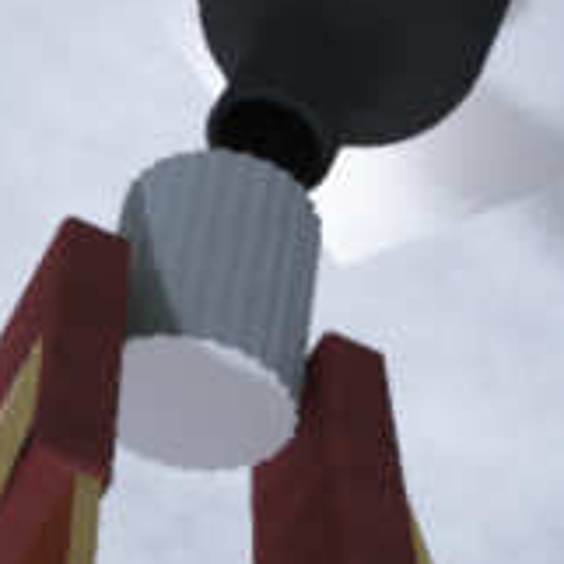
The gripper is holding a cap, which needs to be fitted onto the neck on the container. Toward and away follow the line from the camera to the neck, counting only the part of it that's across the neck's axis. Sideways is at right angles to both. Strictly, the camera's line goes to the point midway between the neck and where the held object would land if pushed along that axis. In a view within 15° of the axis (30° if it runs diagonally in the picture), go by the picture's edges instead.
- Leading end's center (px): (222, 223)
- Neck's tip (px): (267, 145)
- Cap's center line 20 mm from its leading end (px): (192, 377)
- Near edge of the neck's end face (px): (294, 98)
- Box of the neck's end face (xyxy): [204, 87, 332, 201]
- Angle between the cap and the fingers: 18°
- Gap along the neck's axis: 9.8 mm
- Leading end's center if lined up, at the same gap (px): (237, 200)

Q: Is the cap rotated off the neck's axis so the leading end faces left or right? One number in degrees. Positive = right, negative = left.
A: -13

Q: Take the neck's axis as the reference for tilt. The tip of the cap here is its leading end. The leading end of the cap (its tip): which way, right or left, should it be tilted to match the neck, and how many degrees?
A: Right, 13°

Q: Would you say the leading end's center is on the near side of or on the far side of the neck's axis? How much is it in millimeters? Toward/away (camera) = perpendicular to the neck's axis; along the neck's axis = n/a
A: Far side, 3.7 mm

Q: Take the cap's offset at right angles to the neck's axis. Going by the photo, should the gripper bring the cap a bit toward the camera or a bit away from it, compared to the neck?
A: A bit toward the camera, 3.7 mm.

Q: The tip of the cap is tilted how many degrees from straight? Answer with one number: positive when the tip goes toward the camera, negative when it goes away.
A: +3°

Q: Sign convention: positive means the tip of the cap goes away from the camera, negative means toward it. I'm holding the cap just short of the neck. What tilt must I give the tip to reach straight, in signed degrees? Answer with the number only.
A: 3
